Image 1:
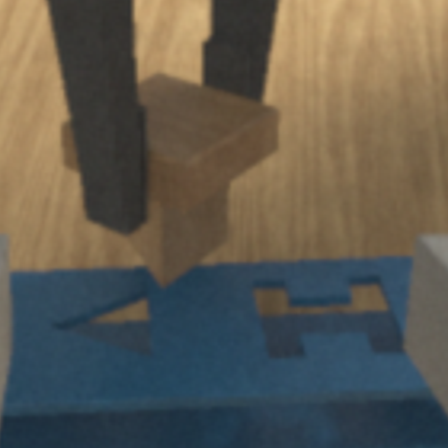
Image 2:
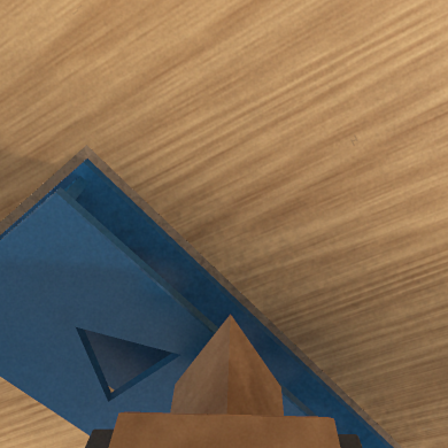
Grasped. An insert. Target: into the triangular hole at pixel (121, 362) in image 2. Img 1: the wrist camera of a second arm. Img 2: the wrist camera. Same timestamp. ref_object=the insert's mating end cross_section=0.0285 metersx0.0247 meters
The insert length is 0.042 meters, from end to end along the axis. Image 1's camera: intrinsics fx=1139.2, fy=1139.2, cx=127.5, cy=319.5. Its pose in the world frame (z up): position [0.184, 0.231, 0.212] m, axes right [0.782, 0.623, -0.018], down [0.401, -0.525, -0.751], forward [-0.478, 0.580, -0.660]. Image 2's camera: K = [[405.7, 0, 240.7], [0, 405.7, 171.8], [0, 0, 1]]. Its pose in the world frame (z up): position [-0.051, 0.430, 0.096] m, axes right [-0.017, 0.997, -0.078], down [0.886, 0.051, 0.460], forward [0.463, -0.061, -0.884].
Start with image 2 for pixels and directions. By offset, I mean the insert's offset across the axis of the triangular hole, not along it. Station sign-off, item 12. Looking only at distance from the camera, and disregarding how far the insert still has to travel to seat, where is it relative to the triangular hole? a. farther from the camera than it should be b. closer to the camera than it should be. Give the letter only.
b
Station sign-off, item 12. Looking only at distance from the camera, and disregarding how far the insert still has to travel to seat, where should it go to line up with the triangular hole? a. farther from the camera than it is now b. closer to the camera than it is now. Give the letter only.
a
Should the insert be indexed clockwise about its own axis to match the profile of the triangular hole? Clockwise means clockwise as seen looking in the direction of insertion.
no
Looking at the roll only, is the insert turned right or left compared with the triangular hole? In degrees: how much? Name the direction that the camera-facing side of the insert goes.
right, 42°
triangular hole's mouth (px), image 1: (116, 323)
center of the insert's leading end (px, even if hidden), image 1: (171, 257)
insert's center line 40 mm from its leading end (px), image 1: (170, 119)
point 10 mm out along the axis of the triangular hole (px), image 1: (114, 290)
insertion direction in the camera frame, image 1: [0.02, 0.82, 0.58]
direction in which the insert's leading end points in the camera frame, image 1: [0.03, 0.82, 0.58]
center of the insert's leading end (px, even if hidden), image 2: (229, 359)
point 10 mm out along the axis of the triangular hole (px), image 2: (111, 395)
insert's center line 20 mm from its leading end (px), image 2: (226, 434)
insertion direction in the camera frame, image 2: [0.00, -0.40, 0.92]
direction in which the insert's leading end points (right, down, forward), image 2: [0.00, -0.40, 0.92]
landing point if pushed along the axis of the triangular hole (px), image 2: (229, 351)
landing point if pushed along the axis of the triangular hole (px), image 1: (171, 266)
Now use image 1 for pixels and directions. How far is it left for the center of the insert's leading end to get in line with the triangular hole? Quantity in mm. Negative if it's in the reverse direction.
14.6
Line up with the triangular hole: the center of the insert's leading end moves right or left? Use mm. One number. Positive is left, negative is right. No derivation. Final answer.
14.6
